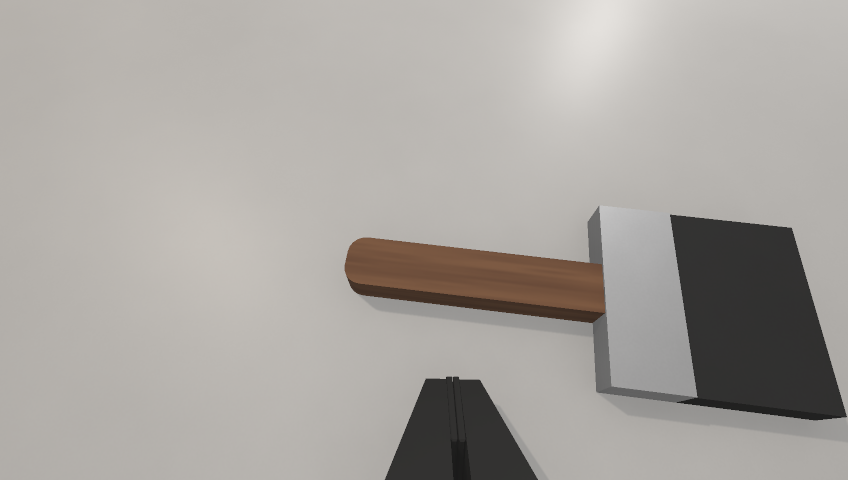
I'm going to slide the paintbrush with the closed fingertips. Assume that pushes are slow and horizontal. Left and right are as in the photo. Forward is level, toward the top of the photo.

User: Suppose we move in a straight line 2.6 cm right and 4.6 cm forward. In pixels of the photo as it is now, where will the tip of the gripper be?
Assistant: (517, 264)

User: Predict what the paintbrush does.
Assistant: It slides, and turns clockwise by about 15° (seen from above).

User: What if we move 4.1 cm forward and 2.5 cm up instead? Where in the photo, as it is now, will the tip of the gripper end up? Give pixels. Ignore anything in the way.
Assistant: (453, 247)
